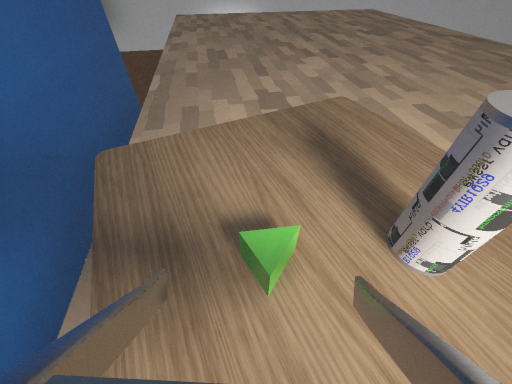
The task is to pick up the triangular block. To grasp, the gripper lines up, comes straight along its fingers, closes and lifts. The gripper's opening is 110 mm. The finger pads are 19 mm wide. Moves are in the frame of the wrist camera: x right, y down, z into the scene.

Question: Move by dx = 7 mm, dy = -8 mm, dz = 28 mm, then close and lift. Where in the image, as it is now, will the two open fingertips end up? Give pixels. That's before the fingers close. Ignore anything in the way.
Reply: [193, 257] and [347, 263]

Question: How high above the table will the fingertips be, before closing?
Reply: 38 mm

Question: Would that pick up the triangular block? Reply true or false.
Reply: false
